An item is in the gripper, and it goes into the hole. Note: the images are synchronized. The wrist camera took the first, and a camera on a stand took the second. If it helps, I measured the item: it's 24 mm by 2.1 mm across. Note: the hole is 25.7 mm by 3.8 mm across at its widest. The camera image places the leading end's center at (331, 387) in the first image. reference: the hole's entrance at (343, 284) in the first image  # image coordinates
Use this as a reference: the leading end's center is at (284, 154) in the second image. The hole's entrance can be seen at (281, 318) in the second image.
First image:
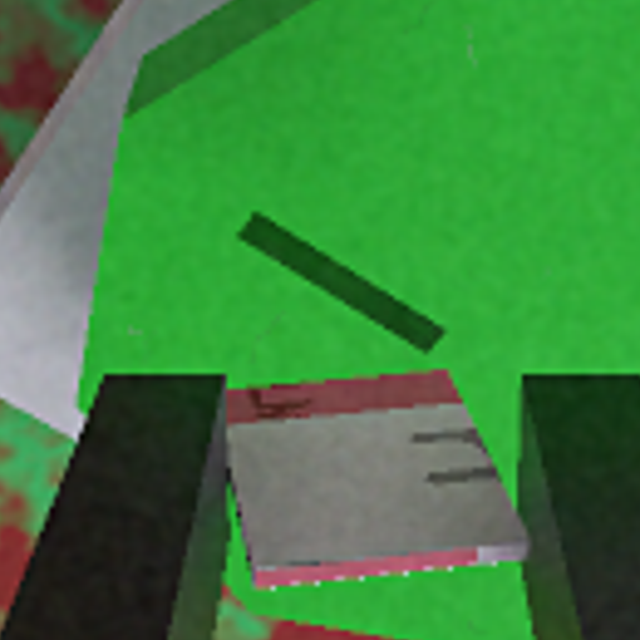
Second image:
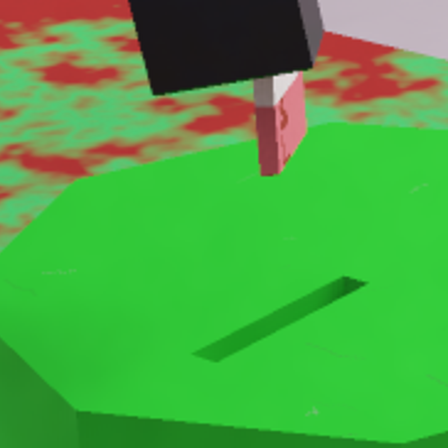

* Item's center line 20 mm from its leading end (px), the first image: (367, 491)
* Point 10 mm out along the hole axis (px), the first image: (342, 327)
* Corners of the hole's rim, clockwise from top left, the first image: (255, 210), (447, 330), (427, 354), (236, 236)
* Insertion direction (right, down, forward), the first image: [0.00, -0.50, 0.87]
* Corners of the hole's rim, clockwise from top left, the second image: (190, 354), (343, 275), (369, 283), (216, 362)
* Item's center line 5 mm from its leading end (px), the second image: (280, 108)
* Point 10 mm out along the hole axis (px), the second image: (276, 235)
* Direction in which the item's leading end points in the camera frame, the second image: [0.07, 0.96, 0.28]
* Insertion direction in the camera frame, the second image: [0.05, 0.89, 0.45]
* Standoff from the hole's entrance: 20 mm
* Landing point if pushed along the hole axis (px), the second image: (294, 321)
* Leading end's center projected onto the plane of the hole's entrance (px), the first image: (334, 296)
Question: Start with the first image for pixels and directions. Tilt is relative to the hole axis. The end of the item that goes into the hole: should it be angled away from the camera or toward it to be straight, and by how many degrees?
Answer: Toward the camera, 3°
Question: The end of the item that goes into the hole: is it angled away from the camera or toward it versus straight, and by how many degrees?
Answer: Away from the camera, 3°
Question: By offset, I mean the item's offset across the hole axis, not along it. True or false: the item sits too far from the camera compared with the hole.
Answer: True
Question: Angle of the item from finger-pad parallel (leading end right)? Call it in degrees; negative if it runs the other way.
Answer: -11
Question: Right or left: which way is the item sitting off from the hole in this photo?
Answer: left
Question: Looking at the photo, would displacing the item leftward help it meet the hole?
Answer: No
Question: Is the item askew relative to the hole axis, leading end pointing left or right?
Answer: Left
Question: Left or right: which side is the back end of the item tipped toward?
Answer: Right
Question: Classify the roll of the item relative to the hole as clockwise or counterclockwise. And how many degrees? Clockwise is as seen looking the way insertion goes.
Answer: 35° counterclockwise
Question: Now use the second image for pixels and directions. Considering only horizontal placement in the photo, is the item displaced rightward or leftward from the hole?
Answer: It's displaced rightward.
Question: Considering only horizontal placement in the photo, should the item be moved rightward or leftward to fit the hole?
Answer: It should be moved leftward.
